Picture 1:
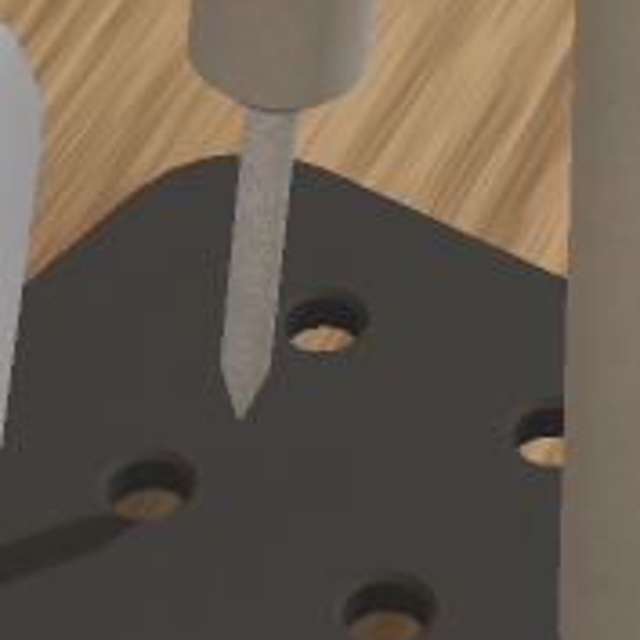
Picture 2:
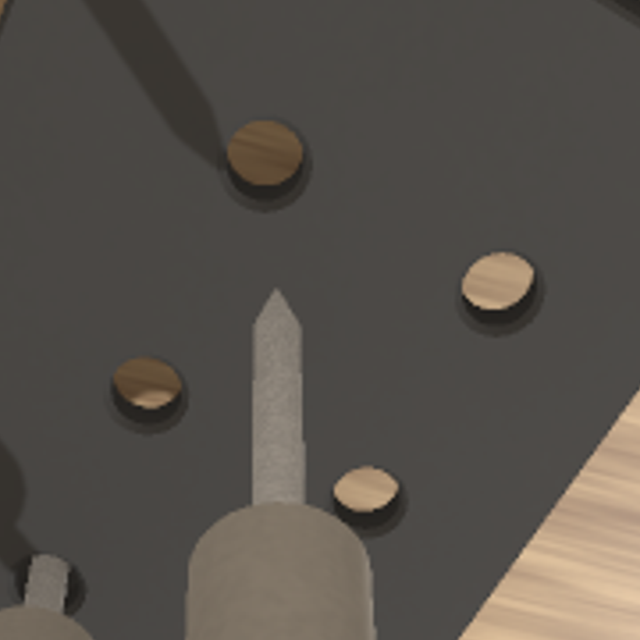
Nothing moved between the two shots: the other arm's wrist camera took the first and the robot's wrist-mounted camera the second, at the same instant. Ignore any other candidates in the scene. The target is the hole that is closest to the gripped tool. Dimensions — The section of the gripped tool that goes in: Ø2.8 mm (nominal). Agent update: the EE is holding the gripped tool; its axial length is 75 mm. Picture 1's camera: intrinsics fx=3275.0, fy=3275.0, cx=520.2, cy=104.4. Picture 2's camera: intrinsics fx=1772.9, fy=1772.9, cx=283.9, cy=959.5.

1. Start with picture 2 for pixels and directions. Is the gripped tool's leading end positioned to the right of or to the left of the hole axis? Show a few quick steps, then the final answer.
Leading end at [276, 292], hole at [264, 164]
Gap along the axis ≈ 5.5 mm
Pushed straight in, it lands at [276, 255]
Its miss has a component of 13.3 px to the right
Scale that way ≈ 16.03 px/mm
Offset = 13.3 / 16.03 = 0.8 mm
Answer: right
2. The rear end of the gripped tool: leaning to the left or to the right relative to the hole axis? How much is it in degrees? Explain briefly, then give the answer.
Leading end at [276, 292]
30 mm back along its center line: [279, 615]
If it were straight, that would be at [274, 558]
The difference has a component of 6.8 px to the right
At about 19.99 px/mm, that's 6.8 / 19.99 = 0.3 mm
Its rear end leans asin(0.3 / 30) = 1° that way, so its leading end points to the left
Answer: 1° right
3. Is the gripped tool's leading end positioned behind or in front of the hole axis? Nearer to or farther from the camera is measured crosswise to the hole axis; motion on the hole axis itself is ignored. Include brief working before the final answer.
Picture 2: leading end at [276, 292], hole at [264, 164]
Picture 1: leading end at [240, 415], hole at [147, 483]
Let g be the gap along the axis, d the offset away from picture 2's camera, and s the offset to the right in picture 2
s ≈ 0.8 mm
In picture 2 it looks 7.2 mm out along the axis: 0.35 g + 0.94 d - 0.01 s = 7.2
In picture 1 it looks 3.3 mm out along the axis: 0.7 g - 0.19 d + 0.69 s = 3.3
Solving: g = 5.5 mm, d = 5.6 mm
Answer: behind
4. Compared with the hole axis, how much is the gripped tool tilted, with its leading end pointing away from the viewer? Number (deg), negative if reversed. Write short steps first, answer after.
If it were straight, the gripped tool would be seen about 24° from end-on
It's seen about 31° from end-on
Its rear end leans 31 - 24 = 7° away from the viewer, so its leading end points toward the viewer
Answer: -7
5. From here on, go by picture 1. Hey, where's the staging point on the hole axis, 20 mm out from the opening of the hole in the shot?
[124, 227]
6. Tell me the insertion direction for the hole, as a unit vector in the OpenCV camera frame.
[-0.01, 0.77, 0.63]
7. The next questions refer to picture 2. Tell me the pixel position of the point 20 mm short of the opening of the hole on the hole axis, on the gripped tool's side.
[261, 309]
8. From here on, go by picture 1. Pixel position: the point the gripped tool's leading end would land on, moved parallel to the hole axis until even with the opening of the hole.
[244, 482]
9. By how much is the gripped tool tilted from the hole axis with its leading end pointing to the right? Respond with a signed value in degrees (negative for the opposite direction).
-7
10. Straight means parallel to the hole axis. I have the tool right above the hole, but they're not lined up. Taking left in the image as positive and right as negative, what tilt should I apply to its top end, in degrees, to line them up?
7°
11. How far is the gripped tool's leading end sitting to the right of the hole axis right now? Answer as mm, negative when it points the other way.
5.6
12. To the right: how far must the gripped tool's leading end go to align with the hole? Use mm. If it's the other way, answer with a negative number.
-5.6
